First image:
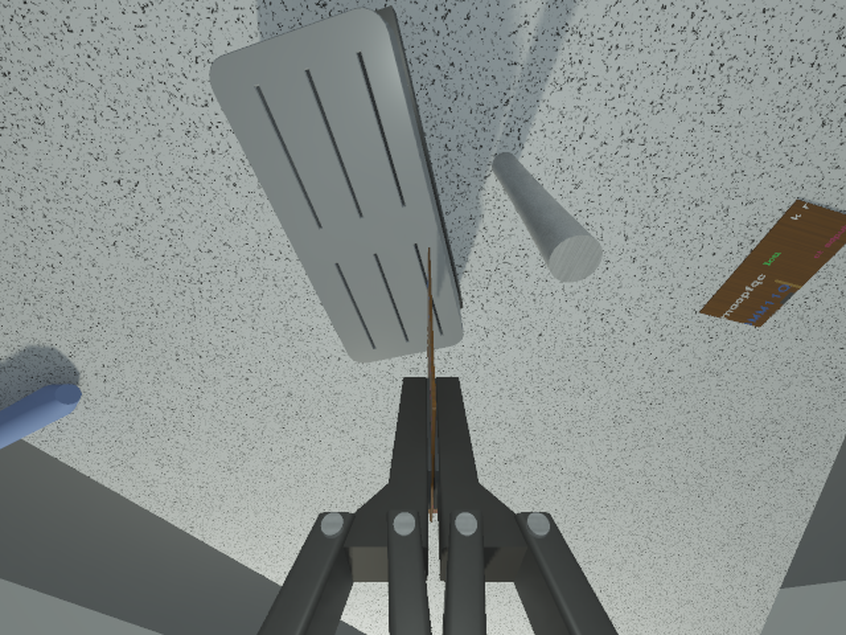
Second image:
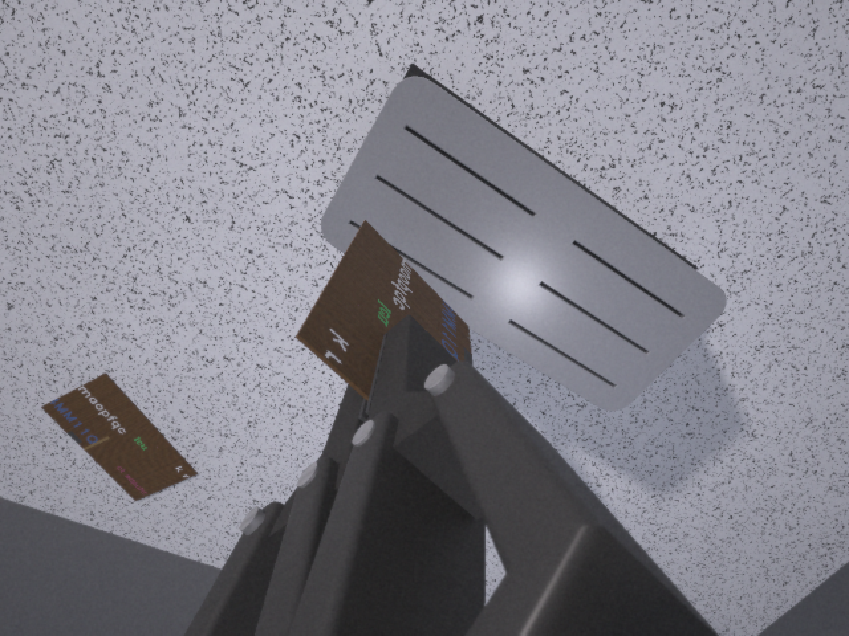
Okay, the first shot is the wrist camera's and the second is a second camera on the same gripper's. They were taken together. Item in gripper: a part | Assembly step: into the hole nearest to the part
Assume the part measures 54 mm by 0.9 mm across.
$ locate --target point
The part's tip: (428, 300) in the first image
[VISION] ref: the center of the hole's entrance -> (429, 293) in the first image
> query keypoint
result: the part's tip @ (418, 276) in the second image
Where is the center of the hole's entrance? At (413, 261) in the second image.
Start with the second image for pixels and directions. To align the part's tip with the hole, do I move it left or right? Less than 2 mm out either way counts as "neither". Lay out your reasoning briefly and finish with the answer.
Leading end at (418, 276), hole at (413, 261)
Gap along the axis ≈ 11.3 mm
Pushed straight in, it lands at (420, 265)
Its miss has a component of 7.6 px right
Scale that way ≈ 2.66 px/mm
Offset = 7.6 / 2.66 = 2.9 mm
Answer: left
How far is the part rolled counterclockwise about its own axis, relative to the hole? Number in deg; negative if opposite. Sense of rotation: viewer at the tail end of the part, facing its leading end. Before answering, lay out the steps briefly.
Across its leading end, its midline runs from (367, 223) to (465, 324)
Matched to the hole, that would run from (356, 237) to (477, 312)
So it's rolled about 15° clockwise
Answer: -15
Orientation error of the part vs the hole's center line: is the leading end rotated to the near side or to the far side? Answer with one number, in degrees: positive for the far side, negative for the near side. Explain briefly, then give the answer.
Leading end at (418, 276)
30 mm back along its center line: (414, 310)
If it were straight, that would be at (414, 310)
The difference has a component of 0.0 px to the far side
At about 3.02 px/mm, that's 0.0 / 3.02 = 0.0 mm
Its tail end leans asin(0.0 / 30) = 0° that way
Answer: 0
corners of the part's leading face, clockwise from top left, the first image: (427, 250), (430, 250), (428, 343), (427, 343)
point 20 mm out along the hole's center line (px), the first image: (430, 317)
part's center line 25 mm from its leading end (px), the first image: (429, 334)
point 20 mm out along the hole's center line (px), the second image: (409, 280)
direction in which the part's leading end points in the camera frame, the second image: [0.04, -0.43, 0.90]
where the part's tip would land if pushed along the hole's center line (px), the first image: (428, 288)
